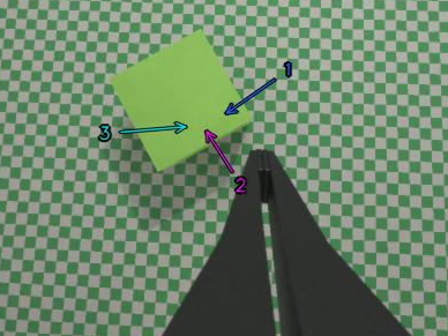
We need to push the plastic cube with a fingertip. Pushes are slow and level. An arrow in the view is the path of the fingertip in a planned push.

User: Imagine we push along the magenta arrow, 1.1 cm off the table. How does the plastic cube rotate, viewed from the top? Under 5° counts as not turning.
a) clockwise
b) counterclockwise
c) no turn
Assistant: c
